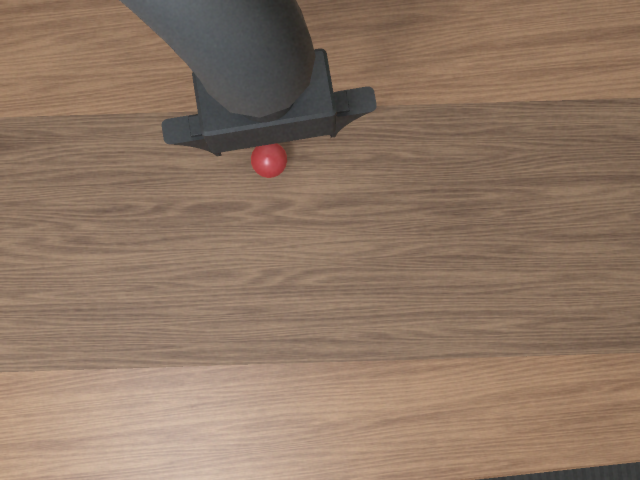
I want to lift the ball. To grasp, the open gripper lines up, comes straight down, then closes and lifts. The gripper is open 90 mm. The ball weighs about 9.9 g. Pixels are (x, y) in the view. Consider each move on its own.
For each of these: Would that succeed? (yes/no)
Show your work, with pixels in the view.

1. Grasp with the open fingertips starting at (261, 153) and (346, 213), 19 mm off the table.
Way in: a finger hits the ball at (261, 150).
Answer: no

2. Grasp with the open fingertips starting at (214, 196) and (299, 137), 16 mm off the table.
Way in: clear.
The fingers overlap it by 15 mm from their tips.
Width at the pads: 30 mm
Once gripped, the pads press on it about 5° from head-on.
Weight: about 9.9 g
Center of mass: (269, 159), 1 mm horizontally from the middle of where it's gripped
The pads can hold that.
Answer: yes

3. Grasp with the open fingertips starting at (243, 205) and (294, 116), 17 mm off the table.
Way in: clear.
The fingers overlap it by 14 mm from their tips.
Width at the pads: 30 mm
Once gripped, the pads press on it about 10° from head-on.
Weight: about 9.9 g
Center of mass: (269, 159), 1 mm horizontally from the middle of where it's gripped
The pads can hold that.
Answer: yes

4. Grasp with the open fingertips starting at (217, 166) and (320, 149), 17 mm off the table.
Way in: clear.
The fingers overlap it by 15 mm from their tips.
Width at the pads: 31 mm
Once gripped, the pads press on it about 10° from head-on.
Weight: about 9.9 g
Center of mass: (269, 159), 1 mm horizontally from the middle of where it's gripped
The pads can hold that.
Answer: yes

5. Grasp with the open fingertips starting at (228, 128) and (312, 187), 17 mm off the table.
Way in: clear.
The fingers overlap it by 14 mm from their tips.
Width at the pads: 30 mm
Once gripped, the pads press on it about 10° from head-on.
Weight: about 9.9 g
Center of mass: (269, 159), 2 mm horizontally from the middle of where it's gripped
The pads can hold that.
Answer: yes

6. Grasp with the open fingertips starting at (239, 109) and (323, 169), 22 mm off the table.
Way in: clear.
Between the pads: nothing. They close 3 mm to the side of it.
Answer: no

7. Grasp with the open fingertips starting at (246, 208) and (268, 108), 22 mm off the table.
Way in: clear.
The fingers overlap it by 8 mm from their tips.
They meet a corner or a slope.
That's too steep for friction to hold.
Answer: no

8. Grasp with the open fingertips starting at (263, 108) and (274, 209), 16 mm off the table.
Way in: clear.
The fingers overlap it by 15 mm from their tips.
Width at the pads: 31 mm
Once gripped, the pads press on it about 5° from head-on.
Weight: about 9.9 g
Center of mass: (269, 159), 0 mm horizontally from the middle of where it's gripped
The pads can hold that.
Answer: yes
